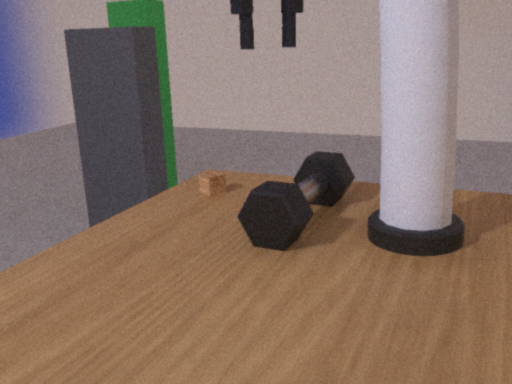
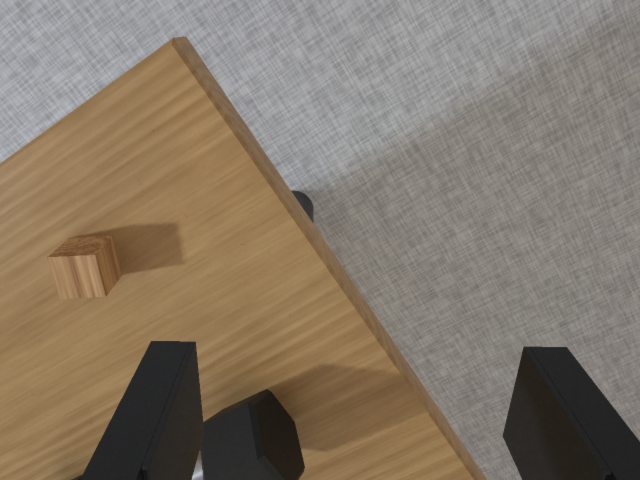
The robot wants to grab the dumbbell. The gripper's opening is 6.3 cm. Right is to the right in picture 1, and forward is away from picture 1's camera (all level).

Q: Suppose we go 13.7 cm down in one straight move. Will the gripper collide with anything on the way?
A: No
